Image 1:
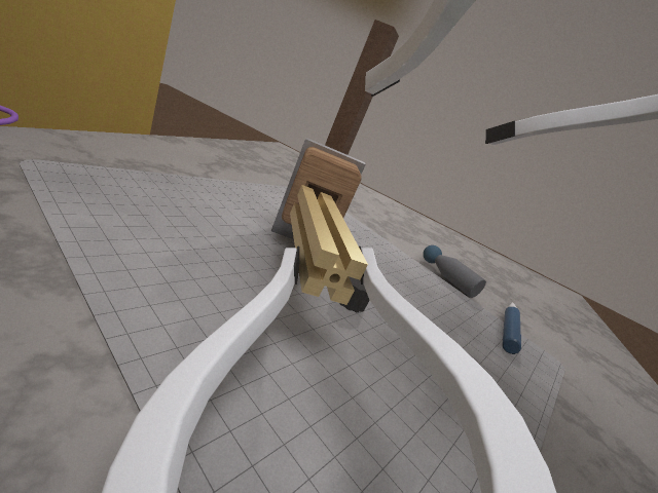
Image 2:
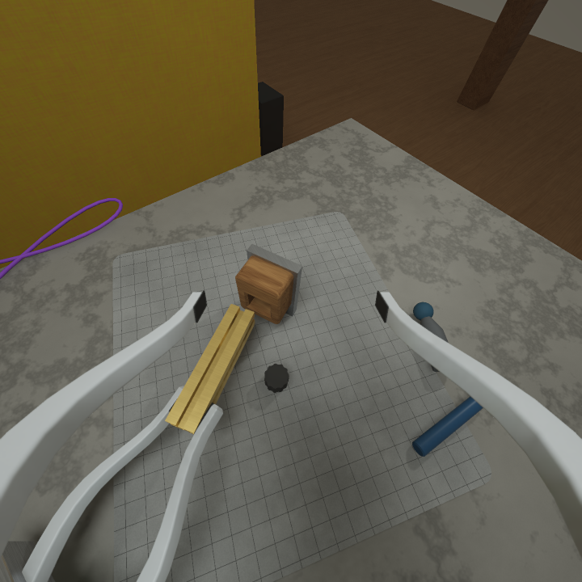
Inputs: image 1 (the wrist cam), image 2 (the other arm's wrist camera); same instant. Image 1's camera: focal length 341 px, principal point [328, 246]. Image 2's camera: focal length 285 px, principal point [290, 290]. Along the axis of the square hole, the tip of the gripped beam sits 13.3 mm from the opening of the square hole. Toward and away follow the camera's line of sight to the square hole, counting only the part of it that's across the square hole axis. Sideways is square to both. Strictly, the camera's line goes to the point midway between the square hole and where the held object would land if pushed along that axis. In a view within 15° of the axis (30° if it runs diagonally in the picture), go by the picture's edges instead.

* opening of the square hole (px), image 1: [317, 205]
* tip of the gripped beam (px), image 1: [310, 204]
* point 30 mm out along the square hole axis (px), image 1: [317, 220]
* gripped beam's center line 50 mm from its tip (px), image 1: [321, 236]
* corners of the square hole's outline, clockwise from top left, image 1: [308, 184], [339, 196], [326, 224], [297, 213]
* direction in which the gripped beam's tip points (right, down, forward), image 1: [-0.15, -0.43, 0.89]
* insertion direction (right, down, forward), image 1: [-0.02, -0.42, 0.91]
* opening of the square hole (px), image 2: [258, 305]
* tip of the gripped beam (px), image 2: [243, 313]
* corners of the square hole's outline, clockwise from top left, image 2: [245, 293], [269, 305], [269, 317], [248, 306]
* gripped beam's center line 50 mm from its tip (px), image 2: [213, 370]
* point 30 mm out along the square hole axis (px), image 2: [238, 335]
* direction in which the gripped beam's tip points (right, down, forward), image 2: [0.34, -0.77, 0.54]
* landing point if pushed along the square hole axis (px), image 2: [251, 301]
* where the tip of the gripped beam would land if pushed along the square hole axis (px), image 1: [311, 198]

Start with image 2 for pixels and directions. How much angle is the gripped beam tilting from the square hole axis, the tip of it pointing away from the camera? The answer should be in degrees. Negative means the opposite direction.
+4.4

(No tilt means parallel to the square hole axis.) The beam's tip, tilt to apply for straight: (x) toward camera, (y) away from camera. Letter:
x

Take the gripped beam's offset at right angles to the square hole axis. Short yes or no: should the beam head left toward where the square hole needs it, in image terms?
No

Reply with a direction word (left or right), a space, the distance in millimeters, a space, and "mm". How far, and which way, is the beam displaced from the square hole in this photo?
left 6.3 mm

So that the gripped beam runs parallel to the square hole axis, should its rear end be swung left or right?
left

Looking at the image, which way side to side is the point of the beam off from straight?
Left

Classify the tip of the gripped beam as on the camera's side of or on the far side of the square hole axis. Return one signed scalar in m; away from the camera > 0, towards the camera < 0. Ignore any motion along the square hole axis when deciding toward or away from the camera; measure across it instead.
-0.0004

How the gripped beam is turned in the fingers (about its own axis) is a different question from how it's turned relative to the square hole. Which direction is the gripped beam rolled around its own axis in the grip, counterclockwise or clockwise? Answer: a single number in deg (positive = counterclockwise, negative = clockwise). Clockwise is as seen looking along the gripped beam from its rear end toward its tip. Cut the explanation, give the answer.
-23.9

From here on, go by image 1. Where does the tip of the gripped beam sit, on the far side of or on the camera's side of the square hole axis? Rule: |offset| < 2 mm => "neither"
camera's side

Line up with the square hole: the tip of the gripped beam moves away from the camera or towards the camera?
away

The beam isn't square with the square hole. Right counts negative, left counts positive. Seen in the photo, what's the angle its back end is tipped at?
-7.7°

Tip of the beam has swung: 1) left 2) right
1
